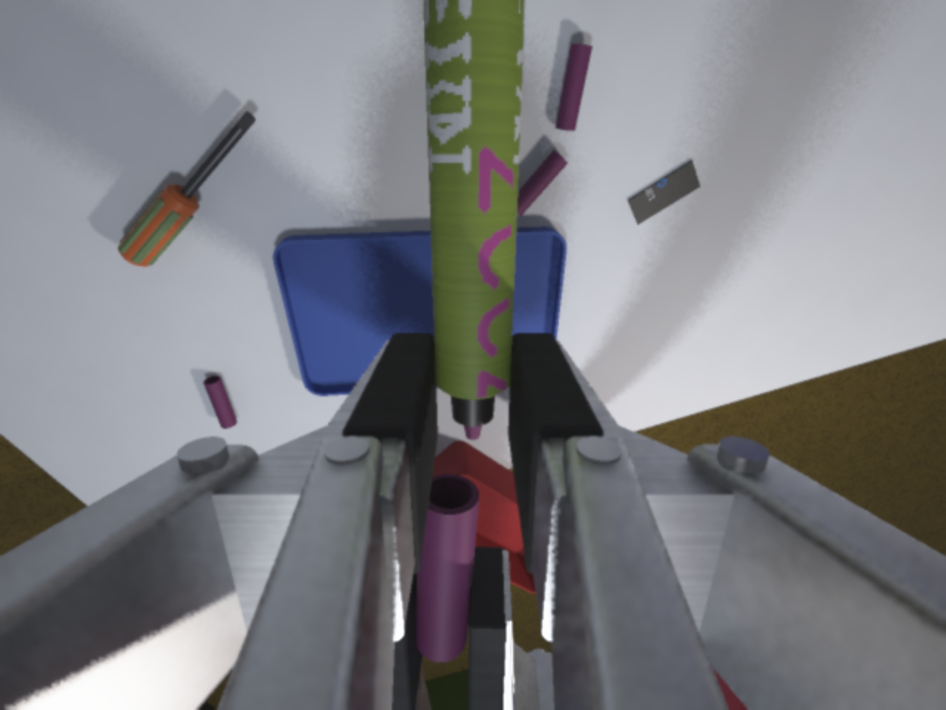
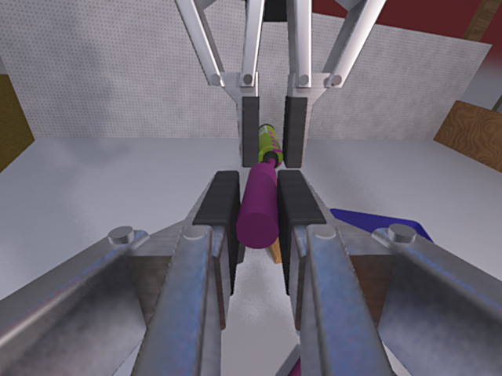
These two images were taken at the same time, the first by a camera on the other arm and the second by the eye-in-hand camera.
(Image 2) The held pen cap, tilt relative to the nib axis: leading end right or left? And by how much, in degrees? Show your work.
Leading end at (262, 175)
30 mm back along its center line: (259, 204)
If it were straight, that would be at (264, 204)
The difference has a component of 4.8 px left
At about 2.66 px/mm, that's 4.8 / 2.66 = 1.8 mm
Its tail end leans asin(1.8 / 30) = 3° that way, so its leading end points right
Final answer: 3° right
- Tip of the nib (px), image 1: (472, 436)
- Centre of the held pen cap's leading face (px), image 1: (449, 492)
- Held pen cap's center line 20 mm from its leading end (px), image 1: (445, 558)
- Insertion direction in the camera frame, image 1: [0.00, -0.92, -0.38]
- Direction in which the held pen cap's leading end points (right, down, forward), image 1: [0.06, -0.92, -0.38]
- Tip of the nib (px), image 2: (271, 165)
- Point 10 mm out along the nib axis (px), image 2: (272, 171)
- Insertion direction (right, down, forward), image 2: [0.02, -0.41, 0.91]
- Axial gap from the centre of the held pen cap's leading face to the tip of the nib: 14.8 mm
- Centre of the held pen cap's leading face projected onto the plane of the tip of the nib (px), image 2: (262, 165)
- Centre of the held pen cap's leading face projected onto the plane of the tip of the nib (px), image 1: (447, 435)
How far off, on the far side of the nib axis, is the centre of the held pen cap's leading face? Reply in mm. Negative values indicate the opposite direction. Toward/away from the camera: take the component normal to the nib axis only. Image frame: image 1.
0.4
